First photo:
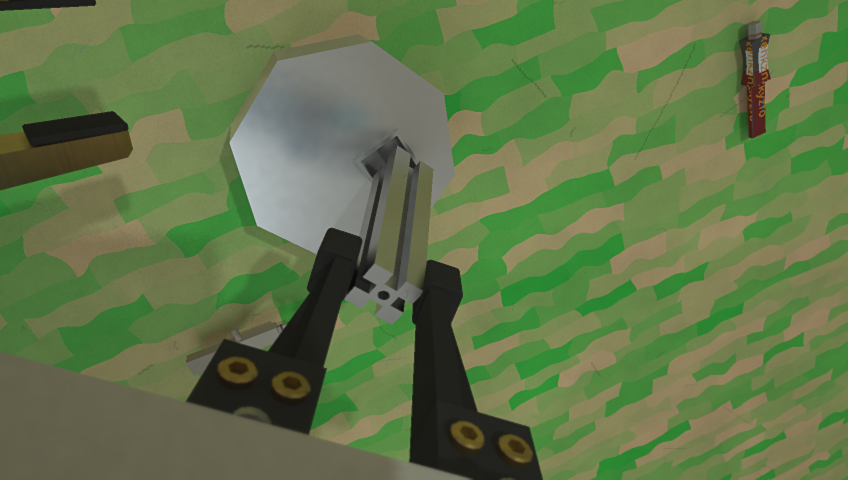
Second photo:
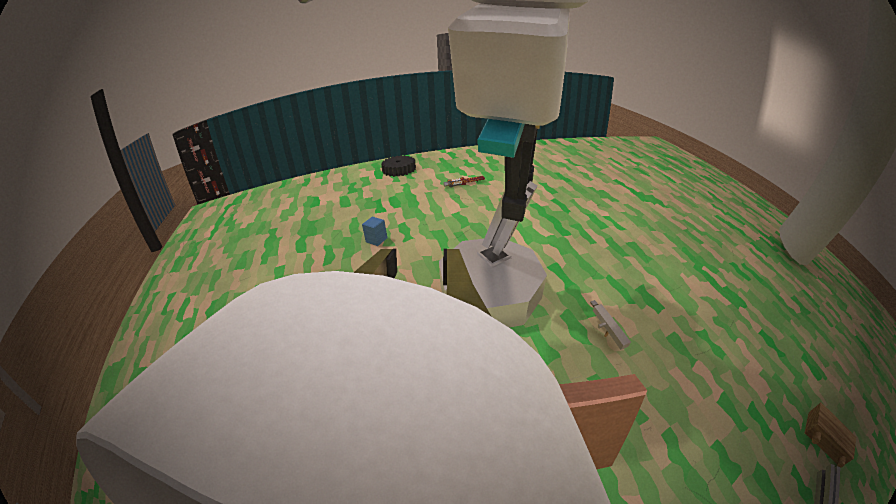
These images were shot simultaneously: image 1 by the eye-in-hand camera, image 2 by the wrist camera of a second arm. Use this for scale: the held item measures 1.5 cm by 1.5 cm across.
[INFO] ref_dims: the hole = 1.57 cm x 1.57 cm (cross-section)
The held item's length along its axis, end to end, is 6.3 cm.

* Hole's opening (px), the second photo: (494, 253)
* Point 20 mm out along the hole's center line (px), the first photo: (404, 184)

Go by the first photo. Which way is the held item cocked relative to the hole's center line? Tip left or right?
Right

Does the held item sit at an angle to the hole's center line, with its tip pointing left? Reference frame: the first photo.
No

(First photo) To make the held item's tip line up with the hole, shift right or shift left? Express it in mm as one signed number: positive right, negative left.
-3

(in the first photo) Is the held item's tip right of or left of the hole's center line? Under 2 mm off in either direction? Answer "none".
Right

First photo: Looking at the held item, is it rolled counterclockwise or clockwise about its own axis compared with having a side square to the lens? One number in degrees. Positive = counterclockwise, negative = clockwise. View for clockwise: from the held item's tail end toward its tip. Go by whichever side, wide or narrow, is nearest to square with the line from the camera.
-26.1
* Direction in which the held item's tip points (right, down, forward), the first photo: [0.05, -0.60, 0.80]

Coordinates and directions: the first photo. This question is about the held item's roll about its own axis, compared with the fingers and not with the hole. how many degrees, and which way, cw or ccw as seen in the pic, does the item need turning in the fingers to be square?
16.4° ccw

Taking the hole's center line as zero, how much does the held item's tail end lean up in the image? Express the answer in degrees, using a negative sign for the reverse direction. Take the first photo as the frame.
-10.7

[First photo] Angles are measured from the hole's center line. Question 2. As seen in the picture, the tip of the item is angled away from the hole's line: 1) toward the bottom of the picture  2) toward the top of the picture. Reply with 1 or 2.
2
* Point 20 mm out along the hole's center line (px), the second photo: (495, 231)
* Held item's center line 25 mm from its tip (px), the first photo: (396, 212)
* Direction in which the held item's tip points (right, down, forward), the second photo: [-0.15, 0.54, 0.83]
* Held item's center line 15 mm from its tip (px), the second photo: (500, 232)
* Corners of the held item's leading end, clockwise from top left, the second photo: (491, 232), (508, 243), (498, 256), (481, 244)
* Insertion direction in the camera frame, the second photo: [0.04, 0.79, 0.61]

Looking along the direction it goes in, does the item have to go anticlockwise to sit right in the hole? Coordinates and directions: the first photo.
No

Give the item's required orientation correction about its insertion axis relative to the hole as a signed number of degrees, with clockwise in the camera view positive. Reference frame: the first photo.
24.4°
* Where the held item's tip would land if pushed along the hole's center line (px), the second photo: (494, 251)
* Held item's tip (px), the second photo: (495, 244)
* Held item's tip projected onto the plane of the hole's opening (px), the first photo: (398, 166)
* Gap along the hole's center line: 7 mm
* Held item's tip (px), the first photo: (403, 172)
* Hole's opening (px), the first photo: (390, 165)
